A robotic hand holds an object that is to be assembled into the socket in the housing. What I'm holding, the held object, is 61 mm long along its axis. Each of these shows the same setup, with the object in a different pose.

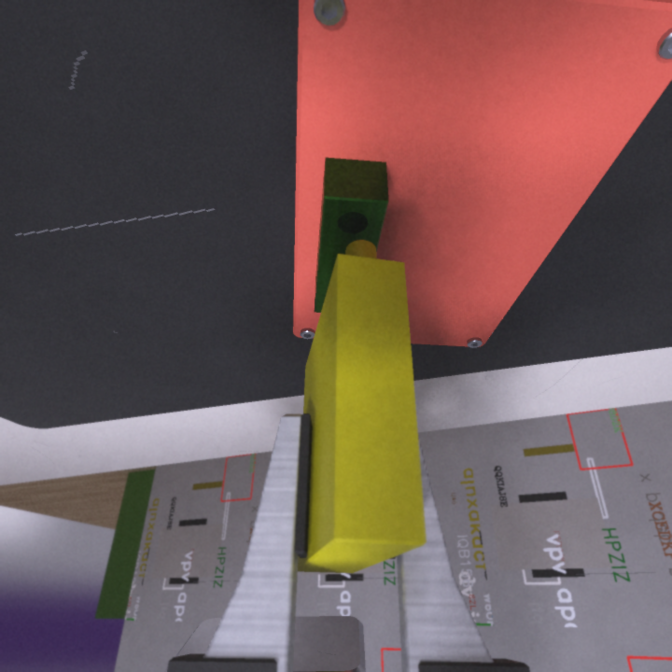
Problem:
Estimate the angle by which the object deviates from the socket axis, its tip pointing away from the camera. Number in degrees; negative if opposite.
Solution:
0
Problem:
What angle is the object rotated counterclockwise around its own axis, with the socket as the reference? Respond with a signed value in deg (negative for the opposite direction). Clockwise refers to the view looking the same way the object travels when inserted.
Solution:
-6
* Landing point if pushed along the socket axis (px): (346, 259)
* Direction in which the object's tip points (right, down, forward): [0.01, -0.86, 0.51]

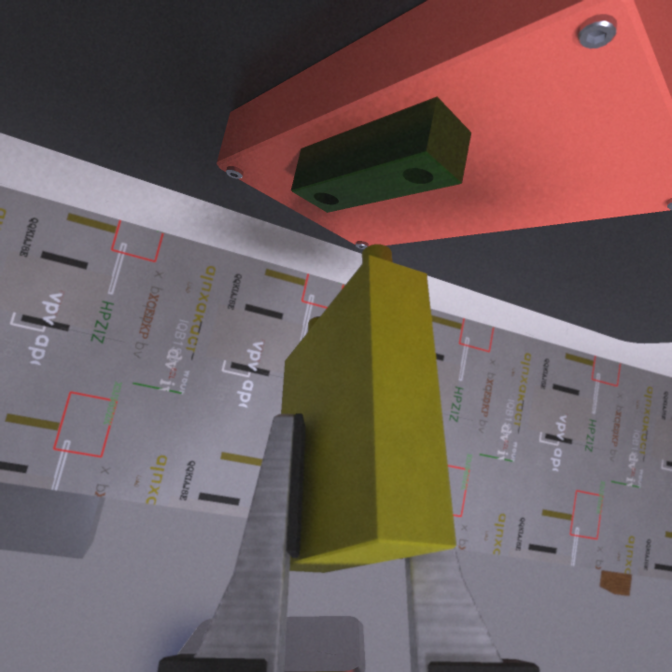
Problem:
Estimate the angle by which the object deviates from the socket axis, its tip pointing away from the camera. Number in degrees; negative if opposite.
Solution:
24
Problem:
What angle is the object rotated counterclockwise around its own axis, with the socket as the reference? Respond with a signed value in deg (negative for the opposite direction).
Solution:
22
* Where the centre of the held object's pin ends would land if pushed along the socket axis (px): (367, 188)
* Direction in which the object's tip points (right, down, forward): [0.01, -0.86, 0.51]

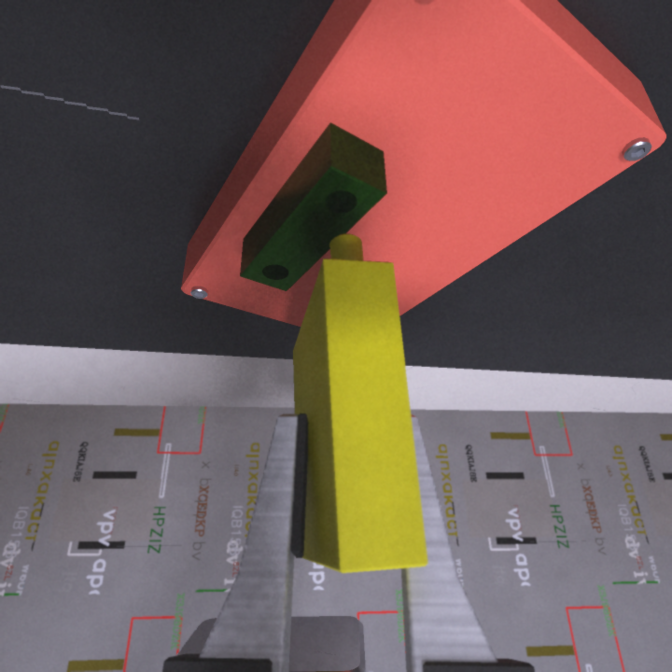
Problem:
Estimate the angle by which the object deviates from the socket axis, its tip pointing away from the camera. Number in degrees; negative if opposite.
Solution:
-5
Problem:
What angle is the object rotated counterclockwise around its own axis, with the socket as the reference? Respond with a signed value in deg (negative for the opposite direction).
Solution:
22
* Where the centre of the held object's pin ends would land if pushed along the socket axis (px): (331, 243)
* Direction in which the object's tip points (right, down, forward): [-0.06, -0.93, 0.37]

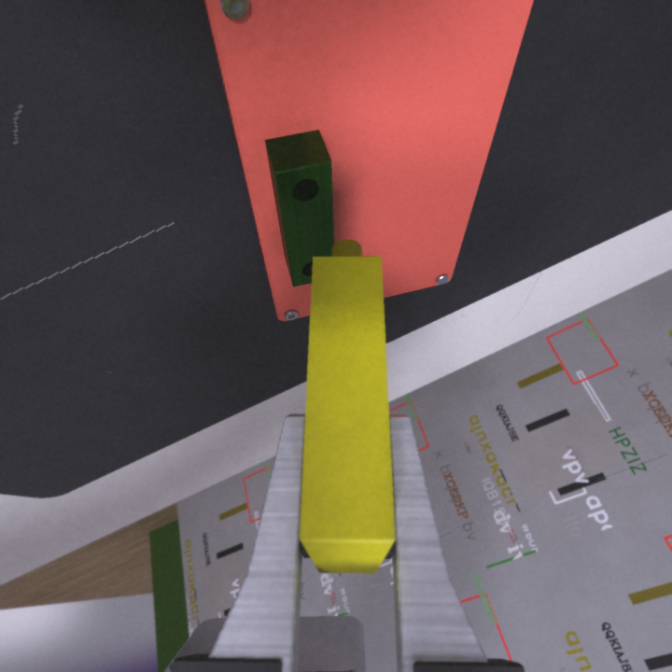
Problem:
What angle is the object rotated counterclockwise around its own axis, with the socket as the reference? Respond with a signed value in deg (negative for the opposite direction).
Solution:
0
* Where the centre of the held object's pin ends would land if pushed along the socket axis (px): (320, 214)
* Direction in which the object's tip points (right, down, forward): [0.01, -0.86, 0.51]

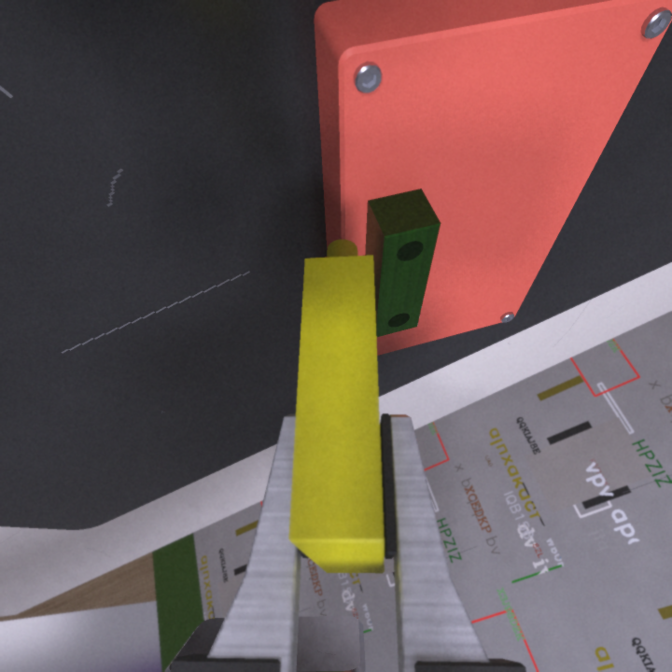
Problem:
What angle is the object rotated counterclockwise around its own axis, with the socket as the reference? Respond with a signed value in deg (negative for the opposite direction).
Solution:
4
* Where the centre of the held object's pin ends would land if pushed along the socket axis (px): (341, 274)
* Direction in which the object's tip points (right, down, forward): [0.01, -0.86, 0.51]

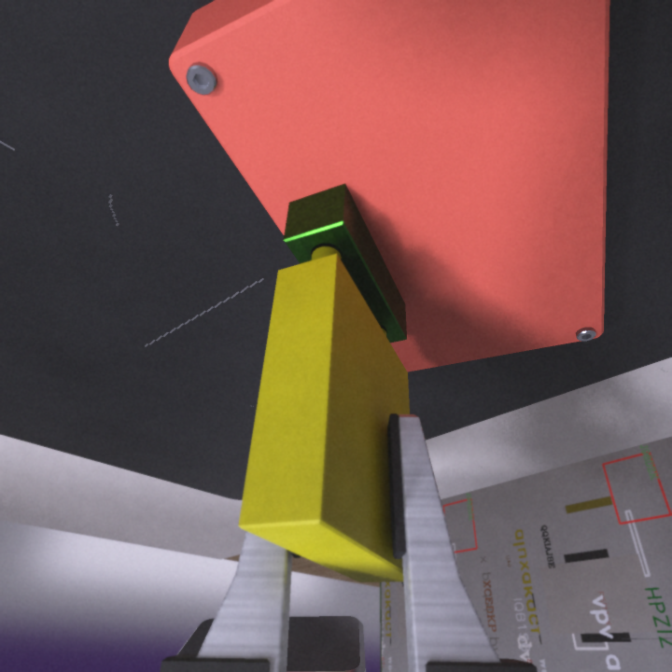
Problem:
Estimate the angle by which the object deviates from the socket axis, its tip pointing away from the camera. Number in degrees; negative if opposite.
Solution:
0
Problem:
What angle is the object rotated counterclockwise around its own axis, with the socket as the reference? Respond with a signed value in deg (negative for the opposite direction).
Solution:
0
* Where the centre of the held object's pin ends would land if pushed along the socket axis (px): (352, 296)
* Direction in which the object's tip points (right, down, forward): [0.05, -0.82, 0.58]

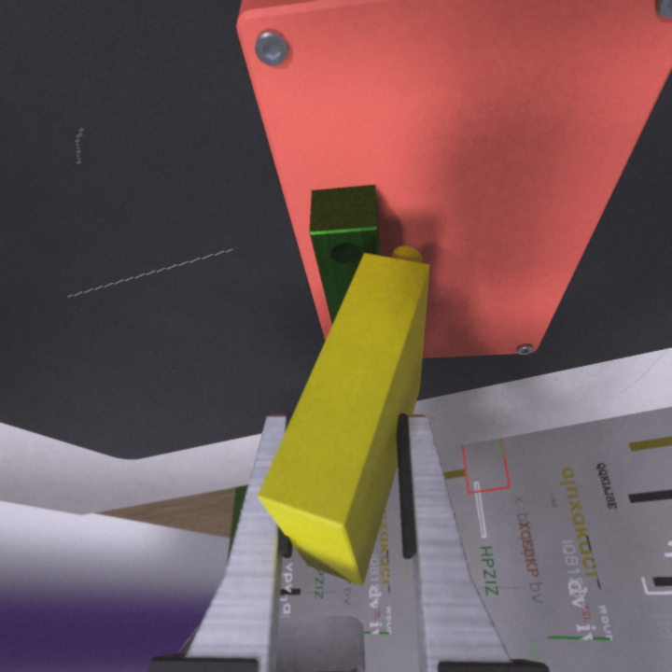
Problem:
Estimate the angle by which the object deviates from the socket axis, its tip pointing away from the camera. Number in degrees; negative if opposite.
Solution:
5
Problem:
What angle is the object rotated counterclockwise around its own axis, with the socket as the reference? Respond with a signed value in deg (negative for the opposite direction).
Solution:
0
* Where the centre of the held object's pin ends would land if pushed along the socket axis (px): (406, 293)
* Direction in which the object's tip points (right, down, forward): [0.34, -0.78, 0.53]

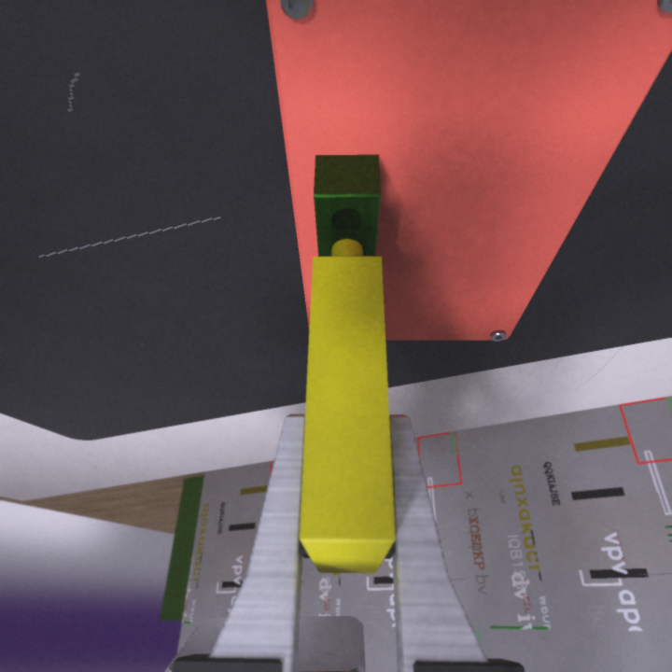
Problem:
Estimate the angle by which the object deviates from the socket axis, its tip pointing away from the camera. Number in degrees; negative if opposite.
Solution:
0
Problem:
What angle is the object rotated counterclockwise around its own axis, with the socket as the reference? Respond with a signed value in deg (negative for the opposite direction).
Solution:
0
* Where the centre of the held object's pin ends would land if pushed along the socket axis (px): (347, 264)
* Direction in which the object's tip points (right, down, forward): [0.01, -0.86, 0.51]
